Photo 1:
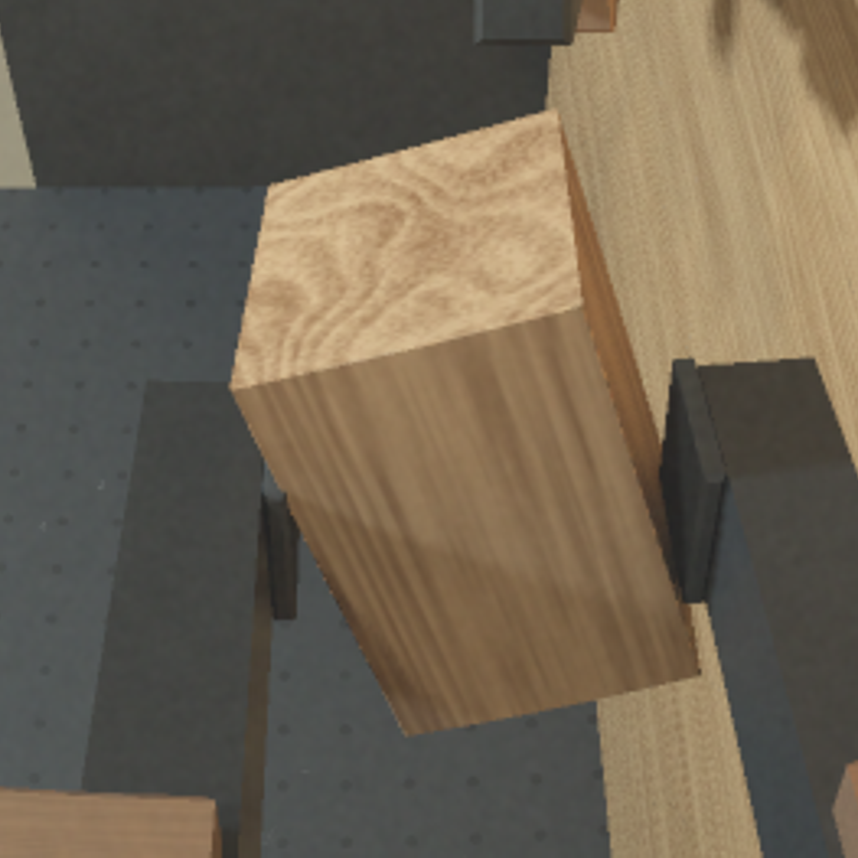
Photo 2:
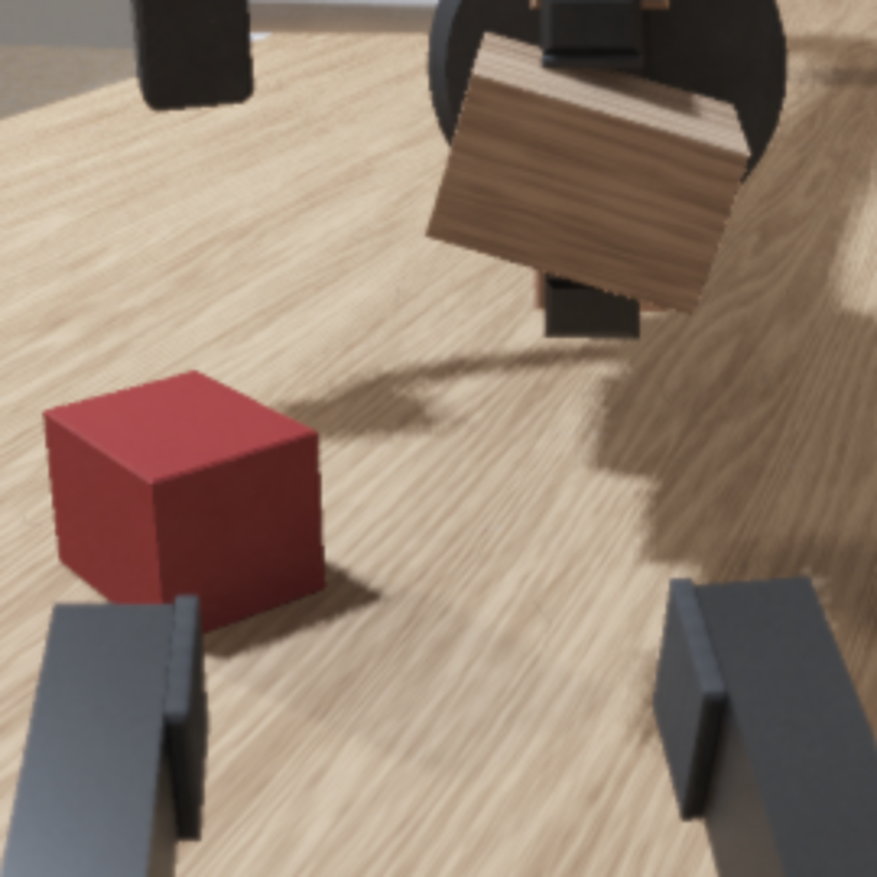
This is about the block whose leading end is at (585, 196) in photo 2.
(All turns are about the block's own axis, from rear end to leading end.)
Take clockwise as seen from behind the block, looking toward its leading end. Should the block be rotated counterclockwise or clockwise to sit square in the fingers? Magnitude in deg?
clockwise, 17°

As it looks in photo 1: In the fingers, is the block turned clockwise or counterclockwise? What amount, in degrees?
counterclockwise, 17°

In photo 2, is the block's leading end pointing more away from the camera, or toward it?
toward

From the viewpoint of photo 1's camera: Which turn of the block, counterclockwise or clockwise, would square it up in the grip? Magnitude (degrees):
clockwise, 17°
